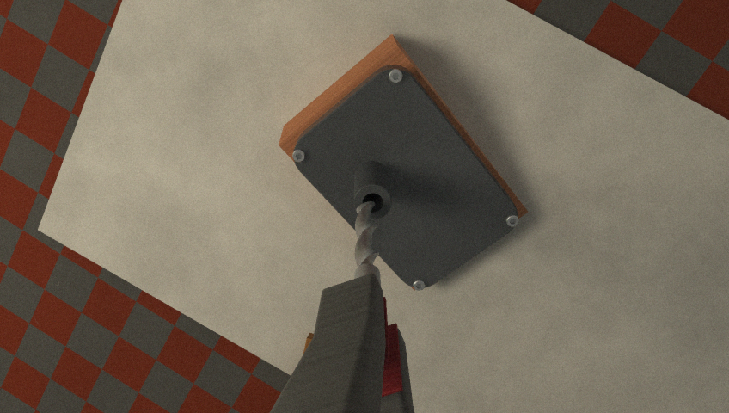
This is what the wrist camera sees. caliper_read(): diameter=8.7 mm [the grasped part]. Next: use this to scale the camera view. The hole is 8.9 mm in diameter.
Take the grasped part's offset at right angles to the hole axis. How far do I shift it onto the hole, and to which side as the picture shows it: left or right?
3.0 mm to the right
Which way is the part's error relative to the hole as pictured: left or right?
Left
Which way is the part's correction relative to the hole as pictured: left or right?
Right
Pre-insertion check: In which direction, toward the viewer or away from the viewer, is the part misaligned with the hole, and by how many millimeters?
Away from the viewer, 1.2 mm
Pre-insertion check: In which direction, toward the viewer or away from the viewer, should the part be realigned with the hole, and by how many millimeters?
Toward the viewer, 1.2 mm
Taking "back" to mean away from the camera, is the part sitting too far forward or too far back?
too far back
